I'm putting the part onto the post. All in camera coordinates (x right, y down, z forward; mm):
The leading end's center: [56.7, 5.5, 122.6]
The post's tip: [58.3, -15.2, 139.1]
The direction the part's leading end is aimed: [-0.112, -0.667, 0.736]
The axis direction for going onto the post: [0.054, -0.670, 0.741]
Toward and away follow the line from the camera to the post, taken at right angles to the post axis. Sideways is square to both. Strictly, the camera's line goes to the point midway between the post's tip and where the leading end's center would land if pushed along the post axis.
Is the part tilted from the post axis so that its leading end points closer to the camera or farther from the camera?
closer

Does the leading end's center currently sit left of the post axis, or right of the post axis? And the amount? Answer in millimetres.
left, 2.4 mm

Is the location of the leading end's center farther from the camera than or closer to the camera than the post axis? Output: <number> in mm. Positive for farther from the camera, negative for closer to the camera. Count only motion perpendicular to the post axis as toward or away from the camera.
3.5

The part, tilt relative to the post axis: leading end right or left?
left
